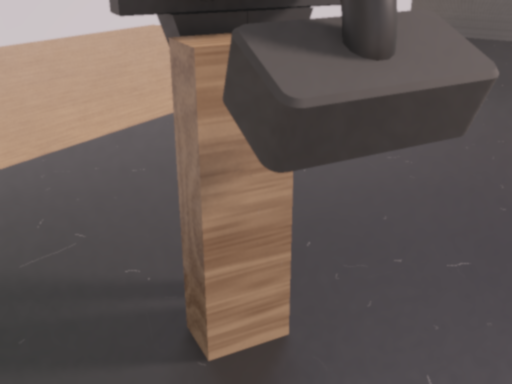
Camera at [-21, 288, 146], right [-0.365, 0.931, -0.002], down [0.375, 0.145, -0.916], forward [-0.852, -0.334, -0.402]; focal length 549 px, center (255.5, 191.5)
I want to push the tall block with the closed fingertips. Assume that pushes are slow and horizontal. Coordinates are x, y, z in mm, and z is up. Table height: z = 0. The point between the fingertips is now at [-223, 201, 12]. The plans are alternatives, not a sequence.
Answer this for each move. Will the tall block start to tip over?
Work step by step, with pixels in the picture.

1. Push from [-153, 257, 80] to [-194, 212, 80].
Center of mass: [234, 201]
Path: [326, 213] to [233, 148]
The push is 80 mm up, and the edge of the base is 12 mm past the center of mass.
Tipping takes table friction over about 0.1, and most tables have more.
Answer: Yes.

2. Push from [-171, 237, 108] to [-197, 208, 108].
Center of mass: [234, 201]
Path: [278, 92] to [224, 69]
The push is 108 mm up, and the edge of the base is 12 mm past the center of mass.
Tipping takes table friction over about 0.1, and most tables have more.
Answer: Yes.
